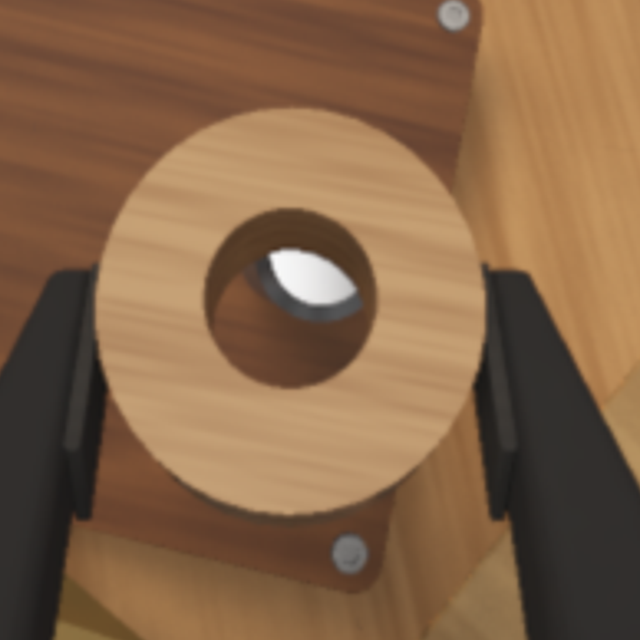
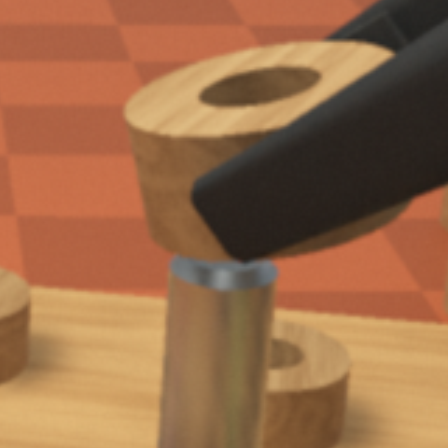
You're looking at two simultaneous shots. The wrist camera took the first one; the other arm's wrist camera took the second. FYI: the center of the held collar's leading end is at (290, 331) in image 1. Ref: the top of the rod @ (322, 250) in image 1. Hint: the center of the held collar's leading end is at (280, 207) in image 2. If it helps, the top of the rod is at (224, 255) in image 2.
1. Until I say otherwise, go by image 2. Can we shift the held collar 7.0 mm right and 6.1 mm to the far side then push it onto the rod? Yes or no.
No. That move goes the wrong way. Tilt the held collar's tail end 13.8° right, pivoting on its leading end. Move the held collar 7.0 mm left and 6.1 mm to the far side. Then push it straight on.
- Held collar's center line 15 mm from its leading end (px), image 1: (290, 301)
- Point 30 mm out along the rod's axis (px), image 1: (351, 248)
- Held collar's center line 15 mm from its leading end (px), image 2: (262, 104)
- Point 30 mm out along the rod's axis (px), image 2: (241, 52)
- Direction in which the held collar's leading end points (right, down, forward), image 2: [0.23, 0.91, 0.35]
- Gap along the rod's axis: 10.2 mm
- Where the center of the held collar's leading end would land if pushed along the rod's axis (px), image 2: (273, 276)
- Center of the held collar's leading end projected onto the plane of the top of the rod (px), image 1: (284, 327)
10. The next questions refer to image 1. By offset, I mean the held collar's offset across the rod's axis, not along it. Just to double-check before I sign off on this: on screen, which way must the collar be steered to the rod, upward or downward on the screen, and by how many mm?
Upward, 8.2 mm
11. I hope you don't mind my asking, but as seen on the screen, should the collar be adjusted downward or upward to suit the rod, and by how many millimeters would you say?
Upward, 8.2 mm
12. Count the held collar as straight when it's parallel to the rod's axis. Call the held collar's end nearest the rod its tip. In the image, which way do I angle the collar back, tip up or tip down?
Tip up
